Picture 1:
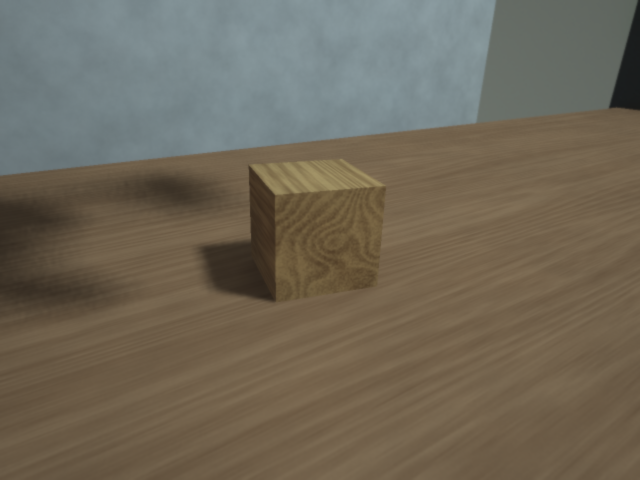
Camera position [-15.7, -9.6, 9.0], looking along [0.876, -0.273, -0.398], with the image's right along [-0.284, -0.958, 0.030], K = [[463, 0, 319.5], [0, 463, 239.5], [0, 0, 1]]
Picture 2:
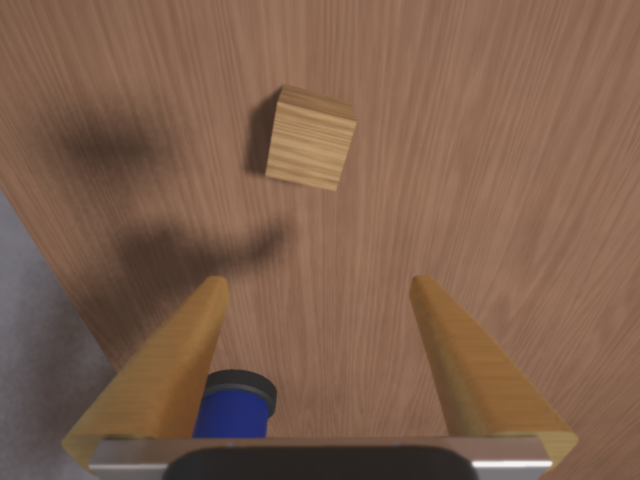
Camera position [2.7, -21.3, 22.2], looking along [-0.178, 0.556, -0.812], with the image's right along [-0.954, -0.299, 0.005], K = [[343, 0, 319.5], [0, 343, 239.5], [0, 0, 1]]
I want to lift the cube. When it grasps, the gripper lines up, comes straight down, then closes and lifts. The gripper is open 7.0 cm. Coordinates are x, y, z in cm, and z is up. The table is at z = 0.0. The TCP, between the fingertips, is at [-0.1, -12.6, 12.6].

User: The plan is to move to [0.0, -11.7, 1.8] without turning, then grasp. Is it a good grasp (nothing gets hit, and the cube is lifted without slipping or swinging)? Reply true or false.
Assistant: false

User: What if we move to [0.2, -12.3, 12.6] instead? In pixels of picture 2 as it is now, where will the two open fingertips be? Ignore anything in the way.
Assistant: [219, 289] and [401, 288]

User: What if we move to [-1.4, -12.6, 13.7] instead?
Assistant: [257, 315] and [449, 314]
